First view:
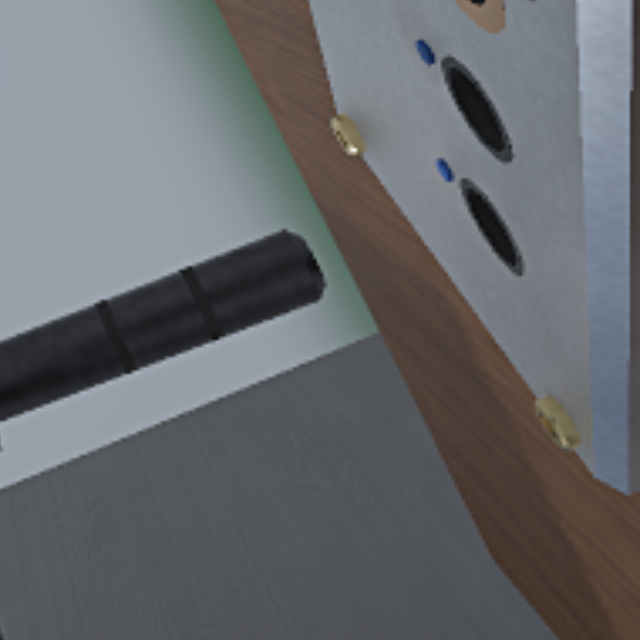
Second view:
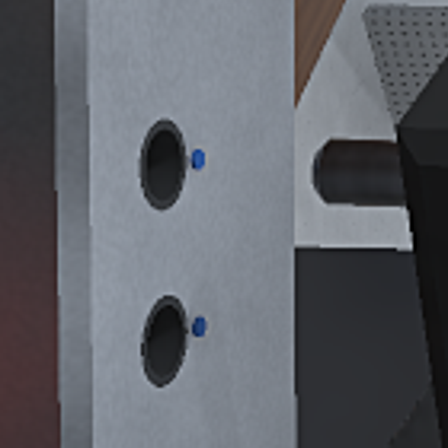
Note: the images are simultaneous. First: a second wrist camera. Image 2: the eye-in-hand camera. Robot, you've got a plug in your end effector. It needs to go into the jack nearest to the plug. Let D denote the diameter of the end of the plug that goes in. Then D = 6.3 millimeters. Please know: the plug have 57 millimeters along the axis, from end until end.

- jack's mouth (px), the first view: (491, 226)
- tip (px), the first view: (312, 260)
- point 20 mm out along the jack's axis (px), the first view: (250, 328)
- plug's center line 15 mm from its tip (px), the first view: (138, 327)
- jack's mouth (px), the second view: (163, 164)
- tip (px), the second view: (320, 171)
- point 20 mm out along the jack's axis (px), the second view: (384, 170)
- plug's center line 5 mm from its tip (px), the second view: (374, 173)
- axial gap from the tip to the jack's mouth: 13 mm
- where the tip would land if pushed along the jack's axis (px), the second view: (180, 167)
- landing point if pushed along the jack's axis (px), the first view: (468, 193)
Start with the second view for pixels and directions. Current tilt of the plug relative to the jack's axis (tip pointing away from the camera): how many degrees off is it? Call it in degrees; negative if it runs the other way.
-2
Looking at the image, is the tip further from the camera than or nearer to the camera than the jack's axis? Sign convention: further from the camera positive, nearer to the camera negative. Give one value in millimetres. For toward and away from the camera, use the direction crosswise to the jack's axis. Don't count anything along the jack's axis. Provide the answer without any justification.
3
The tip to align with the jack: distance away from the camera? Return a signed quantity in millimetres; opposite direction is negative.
-3
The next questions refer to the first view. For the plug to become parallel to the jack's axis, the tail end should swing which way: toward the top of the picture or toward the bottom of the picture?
down
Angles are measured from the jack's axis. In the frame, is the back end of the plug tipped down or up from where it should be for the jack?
up
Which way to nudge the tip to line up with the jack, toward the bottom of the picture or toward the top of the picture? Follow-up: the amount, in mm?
down, 3 mm
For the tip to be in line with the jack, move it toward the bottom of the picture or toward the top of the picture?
down
